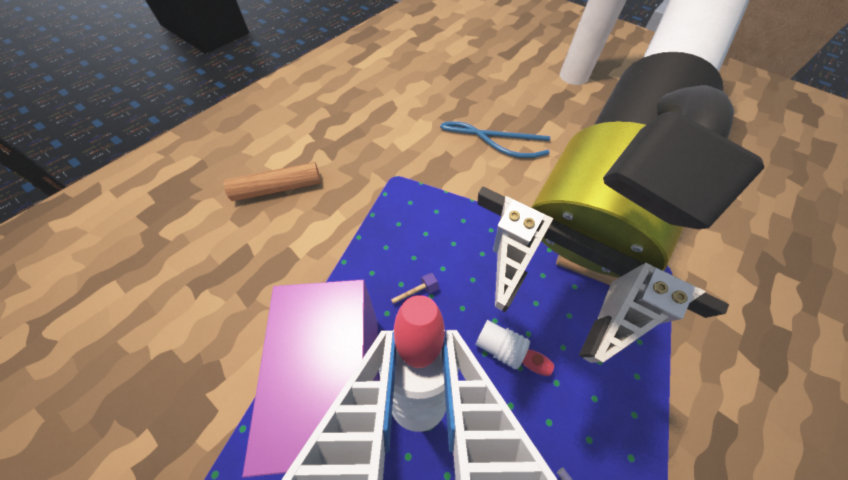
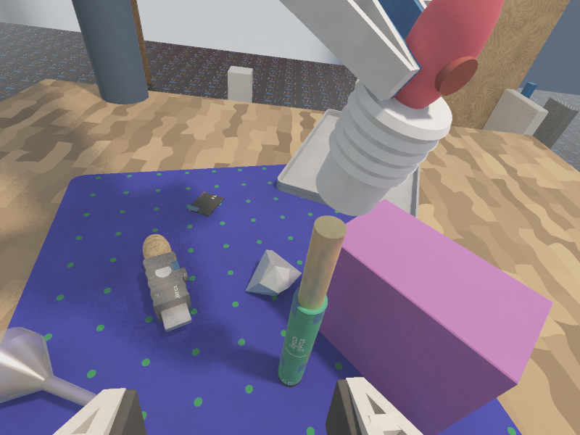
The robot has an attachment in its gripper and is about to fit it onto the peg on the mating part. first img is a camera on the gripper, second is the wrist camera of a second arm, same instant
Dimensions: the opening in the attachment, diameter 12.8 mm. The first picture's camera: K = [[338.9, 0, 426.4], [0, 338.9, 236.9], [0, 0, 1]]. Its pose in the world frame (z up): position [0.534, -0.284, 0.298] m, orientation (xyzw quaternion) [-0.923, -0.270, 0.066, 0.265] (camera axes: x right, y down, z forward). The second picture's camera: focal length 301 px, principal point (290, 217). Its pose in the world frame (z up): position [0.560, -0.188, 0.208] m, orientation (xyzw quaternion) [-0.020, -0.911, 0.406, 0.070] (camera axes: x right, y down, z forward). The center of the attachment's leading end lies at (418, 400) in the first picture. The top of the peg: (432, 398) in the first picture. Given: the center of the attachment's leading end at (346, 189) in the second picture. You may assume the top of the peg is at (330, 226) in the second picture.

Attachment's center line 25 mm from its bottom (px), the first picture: (418, 371)
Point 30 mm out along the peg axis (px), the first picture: (435, 388)
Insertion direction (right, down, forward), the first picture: [-0.02, 0.52, 0.85]
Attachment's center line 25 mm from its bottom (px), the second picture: (382, 134)
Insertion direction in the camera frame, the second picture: [-0.11, 0.74, 0.66]
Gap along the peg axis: 13.1 mm
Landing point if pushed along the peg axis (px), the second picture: (338, 217)
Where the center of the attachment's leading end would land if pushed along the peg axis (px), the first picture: (418, 404)
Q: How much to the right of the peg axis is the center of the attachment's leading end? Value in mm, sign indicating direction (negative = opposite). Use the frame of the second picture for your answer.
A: 1.7
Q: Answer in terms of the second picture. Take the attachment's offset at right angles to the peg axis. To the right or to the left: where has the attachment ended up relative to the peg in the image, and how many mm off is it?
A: To the right, 1.7 mm
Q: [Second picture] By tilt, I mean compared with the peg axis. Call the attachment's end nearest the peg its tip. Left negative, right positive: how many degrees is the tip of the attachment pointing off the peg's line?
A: -13°
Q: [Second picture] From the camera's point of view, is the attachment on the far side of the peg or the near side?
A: The far side
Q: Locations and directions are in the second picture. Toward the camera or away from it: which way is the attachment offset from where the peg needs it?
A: Away
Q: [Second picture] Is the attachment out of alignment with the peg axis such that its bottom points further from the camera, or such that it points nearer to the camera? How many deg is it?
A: 9° further
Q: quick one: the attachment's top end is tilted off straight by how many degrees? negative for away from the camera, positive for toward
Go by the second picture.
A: +9°
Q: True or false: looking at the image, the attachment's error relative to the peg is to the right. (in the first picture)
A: False
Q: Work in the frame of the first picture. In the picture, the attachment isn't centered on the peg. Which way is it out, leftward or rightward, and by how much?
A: Leftward, 6.1 mm
